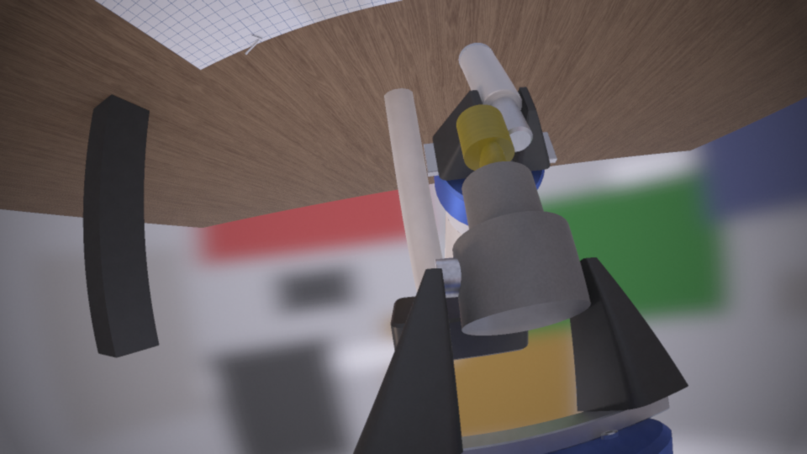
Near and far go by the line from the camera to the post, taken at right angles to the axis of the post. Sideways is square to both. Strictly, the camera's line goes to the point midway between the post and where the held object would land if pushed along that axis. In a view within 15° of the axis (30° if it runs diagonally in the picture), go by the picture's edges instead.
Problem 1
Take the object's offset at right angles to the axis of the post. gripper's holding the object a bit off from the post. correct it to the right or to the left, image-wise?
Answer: to the right
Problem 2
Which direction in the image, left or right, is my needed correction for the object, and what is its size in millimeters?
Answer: Right, 13.1 mm
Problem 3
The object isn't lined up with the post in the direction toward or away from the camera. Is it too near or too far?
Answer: Too near
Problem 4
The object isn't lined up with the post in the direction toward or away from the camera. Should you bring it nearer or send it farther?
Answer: Farther
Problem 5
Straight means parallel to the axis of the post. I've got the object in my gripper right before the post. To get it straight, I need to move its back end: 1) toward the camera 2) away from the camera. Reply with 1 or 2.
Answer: 1
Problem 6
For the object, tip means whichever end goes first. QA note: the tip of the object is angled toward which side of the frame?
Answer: Right
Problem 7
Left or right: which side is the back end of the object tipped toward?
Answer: Left
